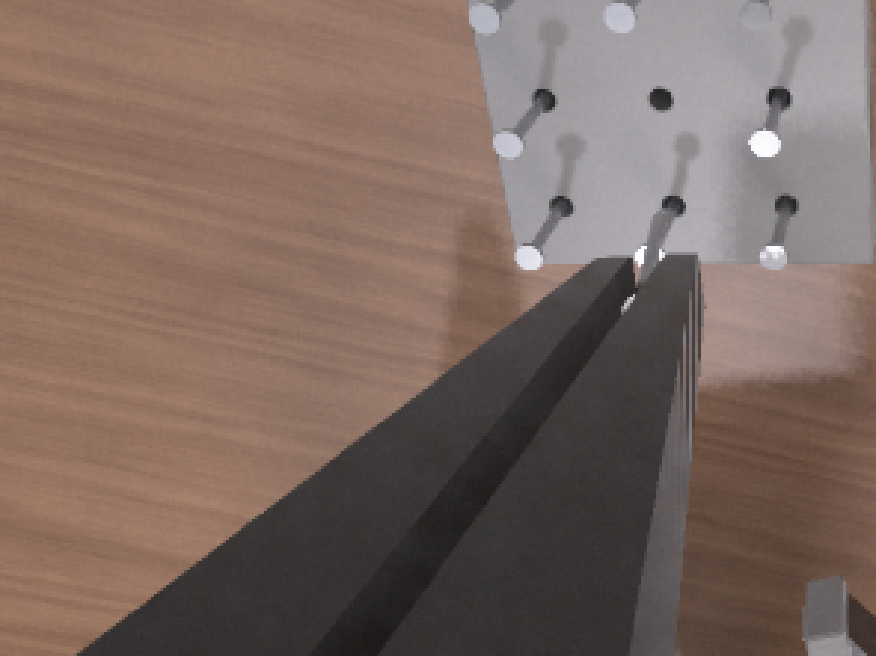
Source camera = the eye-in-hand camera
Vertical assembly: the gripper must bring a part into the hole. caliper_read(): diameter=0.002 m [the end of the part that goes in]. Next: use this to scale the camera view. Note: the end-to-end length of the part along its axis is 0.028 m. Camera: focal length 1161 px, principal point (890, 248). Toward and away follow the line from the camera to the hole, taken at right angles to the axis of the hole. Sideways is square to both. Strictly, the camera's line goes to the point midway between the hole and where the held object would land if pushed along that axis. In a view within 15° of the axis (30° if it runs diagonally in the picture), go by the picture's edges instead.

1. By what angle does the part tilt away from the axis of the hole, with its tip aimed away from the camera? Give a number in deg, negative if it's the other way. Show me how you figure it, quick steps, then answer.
Tip at (660, 210)
10 mm back along its center line: (654, 242)
If it were straight, that would be at (644, 245)
The difference has a component of 6.3 px toward the camera
At about 6.81 px/mm, that's 6.3 / 6.81 = 0.9 mm
Its back end leans asin(0.9 / 10) = 5° that way, so its tip points away from the camera
So: +5
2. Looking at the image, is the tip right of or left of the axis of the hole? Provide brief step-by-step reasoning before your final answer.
Tip at (660, 210), hole at (661, 99)
Gap along the axis ≈ 37.8 mm
Pushed straight in, it lands at (707, 108)
Its miss has a component of 45.5 px right
Scale that way ≈ 6.27 px/mm
Offset = 45.5 / 6.27 = 7.3 mm
So: right
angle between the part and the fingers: 10°
